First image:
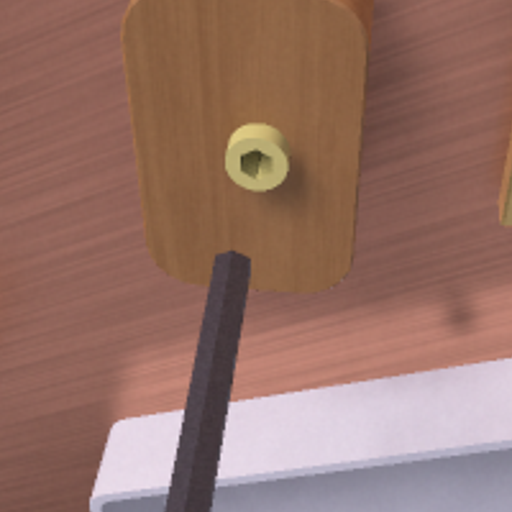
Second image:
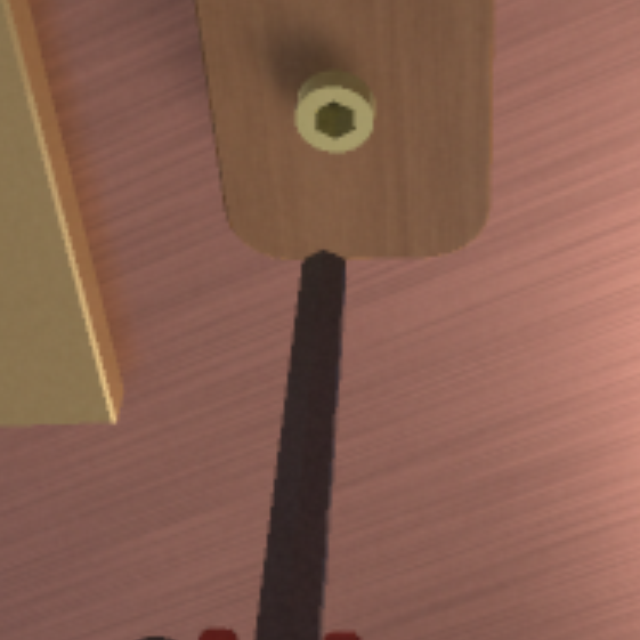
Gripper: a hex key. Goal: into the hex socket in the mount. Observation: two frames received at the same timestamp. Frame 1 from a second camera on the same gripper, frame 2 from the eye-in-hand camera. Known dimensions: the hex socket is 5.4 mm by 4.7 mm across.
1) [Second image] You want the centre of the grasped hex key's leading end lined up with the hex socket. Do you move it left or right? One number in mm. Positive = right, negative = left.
0
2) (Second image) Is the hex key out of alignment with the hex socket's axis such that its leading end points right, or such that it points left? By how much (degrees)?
1 degree right
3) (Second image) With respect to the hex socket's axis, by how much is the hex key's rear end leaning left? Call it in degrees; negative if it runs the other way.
1
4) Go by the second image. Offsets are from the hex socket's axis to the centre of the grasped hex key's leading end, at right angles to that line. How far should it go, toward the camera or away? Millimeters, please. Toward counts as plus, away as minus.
+2 mm
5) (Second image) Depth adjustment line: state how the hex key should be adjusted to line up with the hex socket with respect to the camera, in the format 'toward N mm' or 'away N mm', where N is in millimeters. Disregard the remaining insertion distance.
toward 2 mm
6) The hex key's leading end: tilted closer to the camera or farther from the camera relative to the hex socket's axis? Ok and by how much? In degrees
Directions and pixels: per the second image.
9 degrees farther
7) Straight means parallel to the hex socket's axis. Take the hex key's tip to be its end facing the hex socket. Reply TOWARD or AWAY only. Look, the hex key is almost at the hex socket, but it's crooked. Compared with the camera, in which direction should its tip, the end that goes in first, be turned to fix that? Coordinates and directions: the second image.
TOWARD
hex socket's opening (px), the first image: [256, 164]
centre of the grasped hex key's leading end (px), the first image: [233, 261]
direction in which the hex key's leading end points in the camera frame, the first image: [0.10, -0.81, 0.57]
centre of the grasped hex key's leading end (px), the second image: [324, 268]
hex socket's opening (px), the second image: [334, 120]
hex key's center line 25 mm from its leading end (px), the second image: [310, 416]
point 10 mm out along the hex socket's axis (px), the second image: [330, 169]
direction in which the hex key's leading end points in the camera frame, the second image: [-0.08, -0.50, 0.86]
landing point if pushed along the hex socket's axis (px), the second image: [334, 137]
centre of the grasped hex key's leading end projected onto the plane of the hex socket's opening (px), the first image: [256, 150]
